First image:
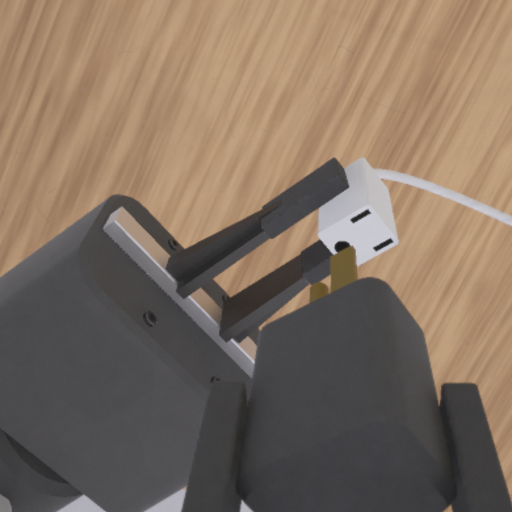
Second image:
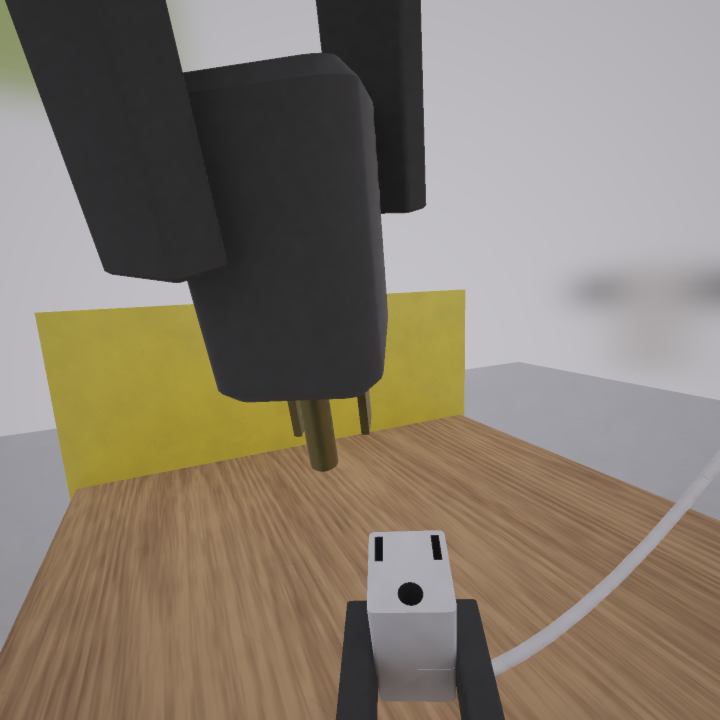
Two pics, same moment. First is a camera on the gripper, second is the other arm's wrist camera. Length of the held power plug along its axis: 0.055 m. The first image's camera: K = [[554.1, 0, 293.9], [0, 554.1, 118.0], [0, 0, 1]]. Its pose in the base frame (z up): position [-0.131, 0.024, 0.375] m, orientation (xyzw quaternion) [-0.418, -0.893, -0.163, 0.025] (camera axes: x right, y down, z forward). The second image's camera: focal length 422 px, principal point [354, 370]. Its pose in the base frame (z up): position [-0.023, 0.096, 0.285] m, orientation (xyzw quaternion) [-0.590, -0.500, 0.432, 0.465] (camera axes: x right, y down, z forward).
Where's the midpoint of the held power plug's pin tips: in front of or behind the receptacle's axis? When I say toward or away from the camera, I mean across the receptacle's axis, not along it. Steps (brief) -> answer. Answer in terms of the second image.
The second image: tip at [330, 443], receptacle at [408, 567]
The first image: tip at [339, 278], receptacle at [358, 238]
Let g be the gap along the axis, d the offset away from the second image's camera, and s the offset to the right in the second image
s ≈ -12.5 mm
In the second image it looks 20.7 mm out along the axis: 0.62 g + 0.78 d + 0.08 s = 20.7
In the first image it looks 9.5 mm out along the axis: 0.58 g - 0.48 d + 0.66 s = 9.5
Solving: g = 32.3 mm, d = 2.1 mm
=> behind
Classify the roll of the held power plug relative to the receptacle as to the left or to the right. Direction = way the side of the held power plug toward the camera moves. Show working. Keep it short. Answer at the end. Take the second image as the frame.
Across its tip, its midline runs from [292, 444] to [369, 442]
Matched to the receptacle, that would run from [291, 445] to [369, 441]
So it's rolled about 2° to the left
=> left
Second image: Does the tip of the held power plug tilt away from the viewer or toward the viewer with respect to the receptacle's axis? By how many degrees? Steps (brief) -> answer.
Tip at [330, 443]
50 mm back along its center line: [280, 129]
If it were straight, that would be at [280, 129]
The difference has a component of 0.0 px away from the viewer
At about 1.02 px/mm, that's 0.0 / 1.02 = 0.0 mm
Its back end leans asin(0.0 / 50) = 0° that way
=> 0 degrees
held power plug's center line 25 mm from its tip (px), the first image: [341, 357]
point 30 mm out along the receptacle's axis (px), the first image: [363, 306]
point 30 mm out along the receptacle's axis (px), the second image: [400, 453]
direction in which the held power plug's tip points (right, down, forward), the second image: [0.10, 0.89, 0.44]
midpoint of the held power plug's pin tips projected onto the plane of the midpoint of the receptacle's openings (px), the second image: [349, 565]
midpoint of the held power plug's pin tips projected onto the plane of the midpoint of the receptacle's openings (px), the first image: [337, 208]
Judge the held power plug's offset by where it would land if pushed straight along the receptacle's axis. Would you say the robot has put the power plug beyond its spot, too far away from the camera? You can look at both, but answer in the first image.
No
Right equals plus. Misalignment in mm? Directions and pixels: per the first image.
-5.9 mm
